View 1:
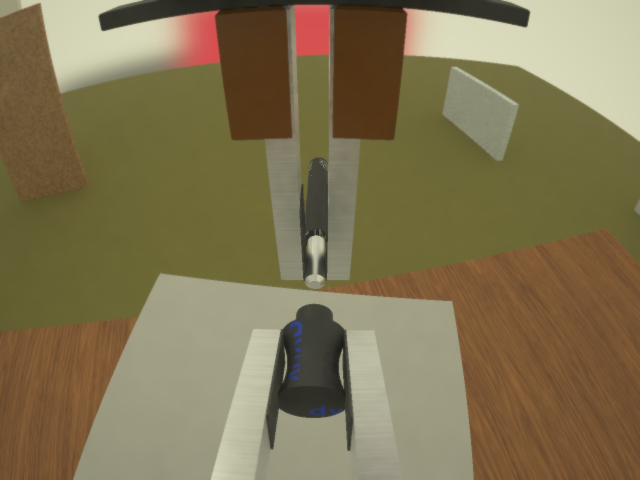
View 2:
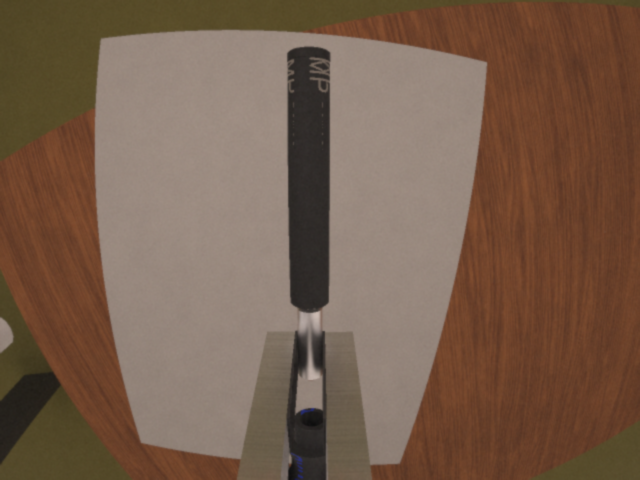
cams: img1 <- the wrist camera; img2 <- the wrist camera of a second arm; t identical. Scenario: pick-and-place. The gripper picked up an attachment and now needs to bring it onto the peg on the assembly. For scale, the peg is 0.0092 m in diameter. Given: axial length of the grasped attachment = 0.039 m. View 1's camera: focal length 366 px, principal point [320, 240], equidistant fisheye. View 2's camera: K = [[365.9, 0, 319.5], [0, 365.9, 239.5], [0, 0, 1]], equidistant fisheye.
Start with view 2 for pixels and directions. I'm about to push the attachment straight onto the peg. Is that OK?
Not yet. Move the attachment 2 mm away from the camera. Then guide it straight on.
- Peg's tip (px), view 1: [314, 284]
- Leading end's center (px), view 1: [314, 315]
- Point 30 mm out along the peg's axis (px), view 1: [313, 339]
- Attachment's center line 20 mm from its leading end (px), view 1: [313, 356]
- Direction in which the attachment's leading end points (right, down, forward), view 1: [0.01, -0.62, 0.79]
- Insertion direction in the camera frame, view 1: [0.01, -0.62, 0.79]
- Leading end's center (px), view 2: [311, 418]
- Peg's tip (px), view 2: [310, 377]
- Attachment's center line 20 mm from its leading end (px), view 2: [312, 451]
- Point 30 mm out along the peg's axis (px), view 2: [311, 432]
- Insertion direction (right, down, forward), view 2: [0.00, -0.97, -0.23]
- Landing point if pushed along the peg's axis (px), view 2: [311, 380]
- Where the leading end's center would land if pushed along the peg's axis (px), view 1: [315, 281]
